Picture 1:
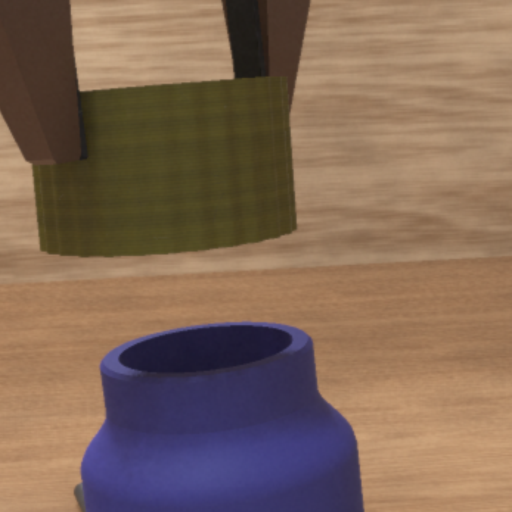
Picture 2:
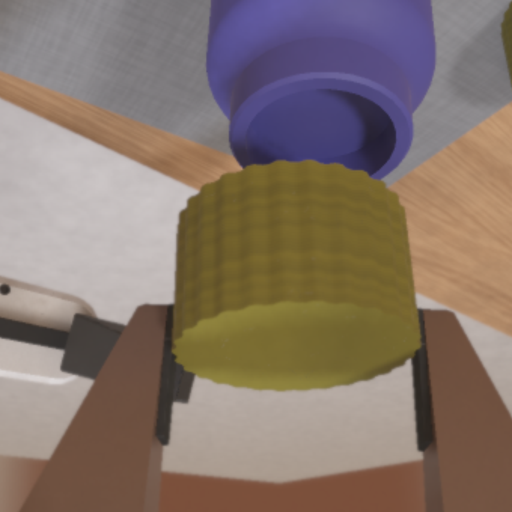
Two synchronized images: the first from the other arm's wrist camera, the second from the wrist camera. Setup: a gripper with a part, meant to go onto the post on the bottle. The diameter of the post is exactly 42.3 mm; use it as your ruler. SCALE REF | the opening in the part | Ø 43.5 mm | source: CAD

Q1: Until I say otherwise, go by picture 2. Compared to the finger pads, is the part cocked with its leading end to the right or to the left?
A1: Left

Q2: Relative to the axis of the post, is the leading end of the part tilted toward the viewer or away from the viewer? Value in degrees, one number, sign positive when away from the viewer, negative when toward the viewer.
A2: -1

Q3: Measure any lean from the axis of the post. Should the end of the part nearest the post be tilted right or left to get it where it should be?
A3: right

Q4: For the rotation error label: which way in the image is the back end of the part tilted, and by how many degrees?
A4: Right, 3°
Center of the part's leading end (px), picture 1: (168, 237)
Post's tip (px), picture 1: (205, 347)
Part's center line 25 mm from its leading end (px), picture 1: (157, 105)
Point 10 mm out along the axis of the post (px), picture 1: (199, 298)
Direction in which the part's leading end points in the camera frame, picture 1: [0.08, 0.99, 0.13]
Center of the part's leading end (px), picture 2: (291, 231)
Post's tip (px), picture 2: (320, 144)
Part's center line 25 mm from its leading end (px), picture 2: (295, 338)
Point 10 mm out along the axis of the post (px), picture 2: (320, 180)
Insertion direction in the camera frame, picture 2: [0.02, -0.92, 0.40]
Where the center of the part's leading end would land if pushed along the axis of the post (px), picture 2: (292, 144)
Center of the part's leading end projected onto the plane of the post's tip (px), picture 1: (183, 356)

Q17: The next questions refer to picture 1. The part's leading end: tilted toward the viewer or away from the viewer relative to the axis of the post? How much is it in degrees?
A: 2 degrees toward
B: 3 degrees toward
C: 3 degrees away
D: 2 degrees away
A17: A

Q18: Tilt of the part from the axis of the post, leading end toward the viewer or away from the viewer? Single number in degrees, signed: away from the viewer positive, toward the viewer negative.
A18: -2

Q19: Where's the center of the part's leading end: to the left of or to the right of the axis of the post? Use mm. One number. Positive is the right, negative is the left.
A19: -4.5

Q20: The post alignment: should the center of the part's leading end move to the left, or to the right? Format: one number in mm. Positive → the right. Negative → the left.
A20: 4.5
